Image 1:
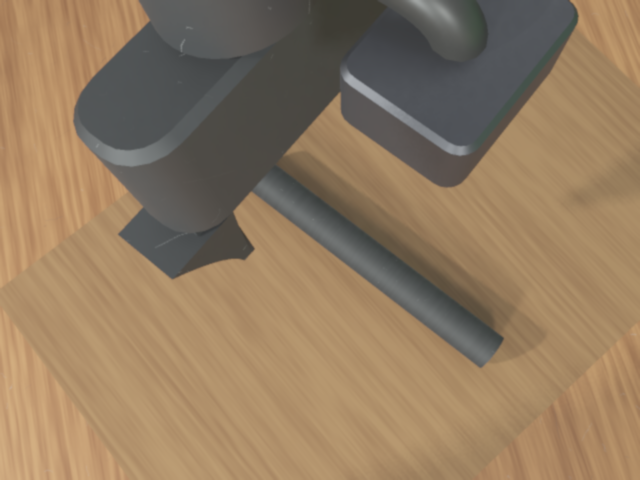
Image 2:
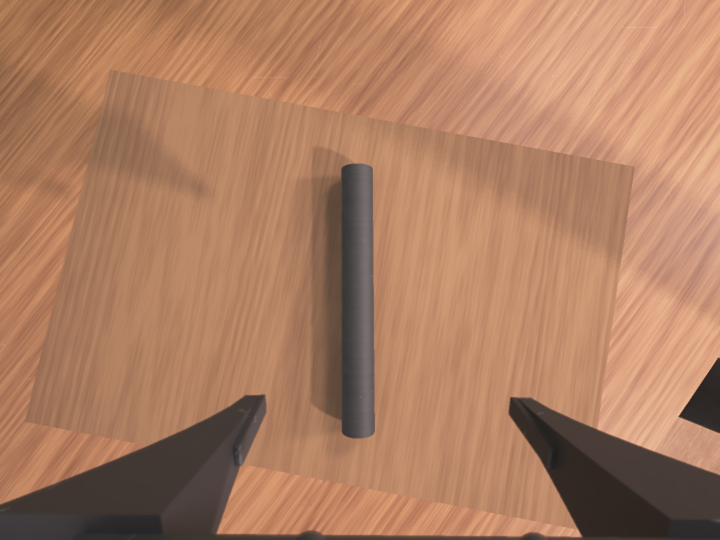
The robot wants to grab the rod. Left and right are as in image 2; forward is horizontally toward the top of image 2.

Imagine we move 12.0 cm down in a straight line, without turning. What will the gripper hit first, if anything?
The table
